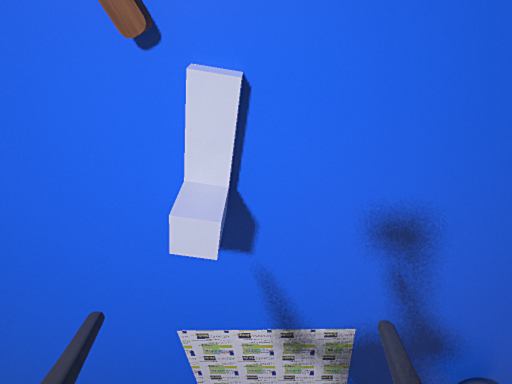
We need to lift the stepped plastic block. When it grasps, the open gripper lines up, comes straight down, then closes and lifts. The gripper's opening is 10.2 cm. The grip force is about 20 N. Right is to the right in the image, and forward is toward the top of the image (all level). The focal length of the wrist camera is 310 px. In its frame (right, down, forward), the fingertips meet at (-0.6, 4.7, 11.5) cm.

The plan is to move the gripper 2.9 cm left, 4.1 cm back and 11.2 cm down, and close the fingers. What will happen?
It's held firmly, and lifts cleanly.

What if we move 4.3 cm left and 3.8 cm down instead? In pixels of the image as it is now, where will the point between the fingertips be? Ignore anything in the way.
(156, 244)

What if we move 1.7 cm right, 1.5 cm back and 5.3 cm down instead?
(278, 247)

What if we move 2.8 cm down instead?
(244, 263)

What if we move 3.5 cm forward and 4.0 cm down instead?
(244, 182)

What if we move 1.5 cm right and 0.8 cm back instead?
(277, 333)

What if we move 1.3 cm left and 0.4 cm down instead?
(207, 308)

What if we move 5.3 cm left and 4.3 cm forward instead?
(57, 226)
